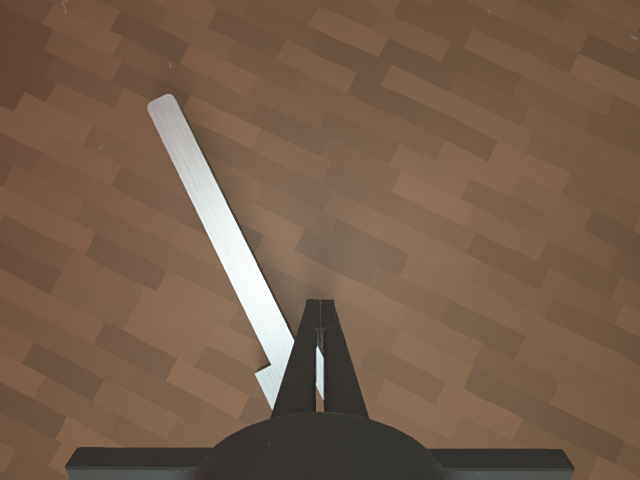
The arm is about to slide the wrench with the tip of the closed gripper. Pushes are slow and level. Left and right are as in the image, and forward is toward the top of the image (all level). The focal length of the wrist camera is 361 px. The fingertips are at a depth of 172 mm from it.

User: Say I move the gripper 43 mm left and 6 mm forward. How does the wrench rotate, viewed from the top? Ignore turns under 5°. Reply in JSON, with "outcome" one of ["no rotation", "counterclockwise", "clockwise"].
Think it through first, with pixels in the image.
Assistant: The push goes from [320, 307] to [229, 295].
In the image, it goes mostly left.
The center of mass is at [244, 270].
The push's line passes below the center of mass.
Pushing left, below the center of mass, turns it clockwise.
Answer: {"outcome": "clockwise"}

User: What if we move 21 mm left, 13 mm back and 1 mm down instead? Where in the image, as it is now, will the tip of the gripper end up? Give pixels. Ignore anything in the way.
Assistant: [276, 335]

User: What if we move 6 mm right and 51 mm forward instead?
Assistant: [332, 200]
